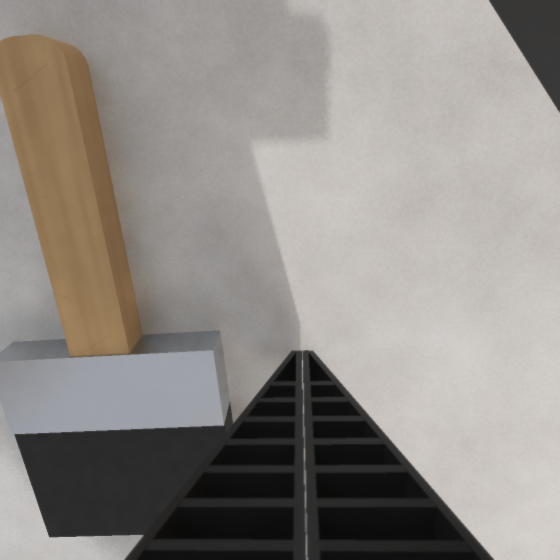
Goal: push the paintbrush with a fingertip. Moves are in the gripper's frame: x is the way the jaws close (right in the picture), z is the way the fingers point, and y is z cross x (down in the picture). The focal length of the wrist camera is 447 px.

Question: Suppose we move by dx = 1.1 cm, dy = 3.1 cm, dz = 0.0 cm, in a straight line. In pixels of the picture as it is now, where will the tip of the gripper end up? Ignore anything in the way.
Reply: (337, 452)

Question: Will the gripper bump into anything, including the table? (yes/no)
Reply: no
